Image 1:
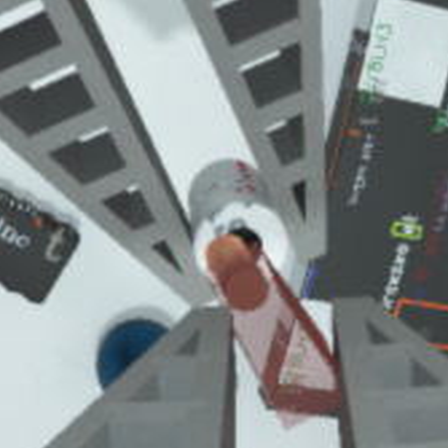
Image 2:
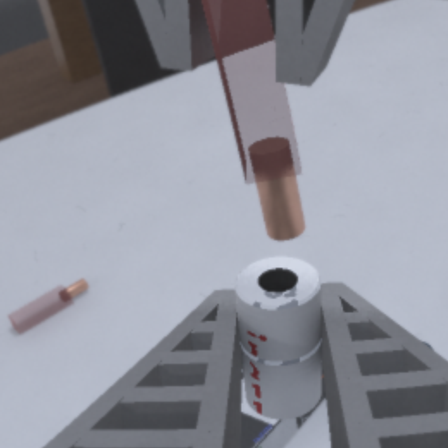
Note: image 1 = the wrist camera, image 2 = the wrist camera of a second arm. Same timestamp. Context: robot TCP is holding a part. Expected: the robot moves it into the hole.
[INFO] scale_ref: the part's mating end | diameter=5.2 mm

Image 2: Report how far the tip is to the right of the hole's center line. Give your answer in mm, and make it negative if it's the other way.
2

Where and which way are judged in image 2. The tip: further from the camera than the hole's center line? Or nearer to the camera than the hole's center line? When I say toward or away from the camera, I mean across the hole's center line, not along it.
Nearer

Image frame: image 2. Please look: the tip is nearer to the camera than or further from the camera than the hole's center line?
Nearer

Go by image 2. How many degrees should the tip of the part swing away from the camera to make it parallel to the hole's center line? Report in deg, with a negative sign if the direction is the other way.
4

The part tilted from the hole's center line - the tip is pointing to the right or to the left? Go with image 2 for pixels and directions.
Right

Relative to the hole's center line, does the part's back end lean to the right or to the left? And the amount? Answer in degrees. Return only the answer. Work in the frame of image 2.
Left, 7°
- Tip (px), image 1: [224, 253]
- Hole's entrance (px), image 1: [241, 247]
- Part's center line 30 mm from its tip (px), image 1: [288, 358]
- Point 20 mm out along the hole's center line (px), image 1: [255, 305]
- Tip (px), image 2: [286, 231]
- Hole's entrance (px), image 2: [277, 280]
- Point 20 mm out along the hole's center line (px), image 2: [269, 155]
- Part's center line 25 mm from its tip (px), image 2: [246, 46]
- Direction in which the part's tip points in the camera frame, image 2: [0.25, 0.89, 0.39]
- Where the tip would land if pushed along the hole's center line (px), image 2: [289, 296]
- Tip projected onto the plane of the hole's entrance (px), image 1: [218, 225]

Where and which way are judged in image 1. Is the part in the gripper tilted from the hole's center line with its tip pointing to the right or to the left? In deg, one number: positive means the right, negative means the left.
-8

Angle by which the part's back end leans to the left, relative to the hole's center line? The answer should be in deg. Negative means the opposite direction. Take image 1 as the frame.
-8

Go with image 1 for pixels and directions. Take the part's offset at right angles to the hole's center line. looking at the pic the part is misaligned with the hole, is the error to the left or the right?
to the left

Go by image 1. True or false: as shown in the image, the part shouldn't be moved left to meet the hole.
True
